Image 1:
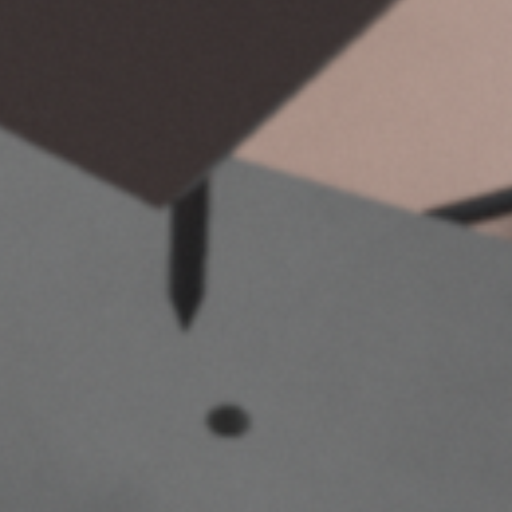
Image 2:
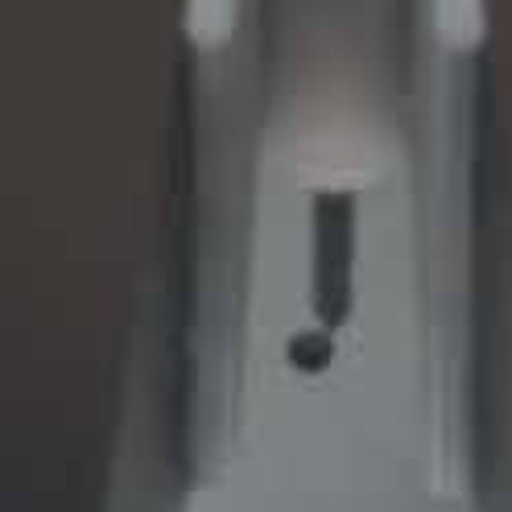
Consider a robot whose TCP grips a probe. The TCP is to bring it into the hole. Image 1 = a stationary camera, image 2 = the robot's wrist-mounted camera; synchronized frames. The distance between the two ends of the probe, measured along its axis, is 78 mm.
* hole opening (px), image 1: [229, 419]
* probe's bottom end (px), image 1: [184, 330]
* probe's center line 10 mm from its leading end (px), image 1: [189, 230]
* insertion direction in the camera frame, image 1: [0.01, 0.59, 0.80]
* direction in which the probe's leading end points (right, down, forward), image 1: [-0.05, 0.52, 0.85]
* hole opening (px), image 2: [310, 348]
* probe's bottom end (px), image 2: [332, 331]
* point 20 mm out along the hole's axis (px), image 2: [280, 239]
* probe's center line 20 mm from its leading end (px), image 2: [333, 194]
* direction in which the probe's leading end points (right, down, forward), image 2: [0.01, 0.57, 0.82]
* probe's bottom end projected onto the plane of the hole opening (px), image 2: [347, 390]
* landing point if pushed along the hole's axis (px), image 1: [189, 448]
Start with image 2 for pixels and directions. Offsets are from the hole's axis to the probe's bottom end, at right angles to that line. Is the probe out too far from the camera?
No
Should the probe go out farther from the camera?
Yes
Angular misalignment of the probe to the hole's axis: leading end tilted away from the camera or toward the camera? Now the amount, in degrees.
toward, 1 degree
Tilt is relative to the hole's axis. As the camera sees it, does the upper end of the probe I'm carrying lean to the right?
Yes
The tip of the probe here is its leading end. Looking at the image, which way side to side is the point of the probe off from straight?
Left
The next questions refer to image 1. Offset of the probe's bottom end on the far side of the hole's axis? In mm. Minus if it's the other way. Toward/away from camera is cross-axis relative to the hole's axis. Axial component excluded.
-2.7
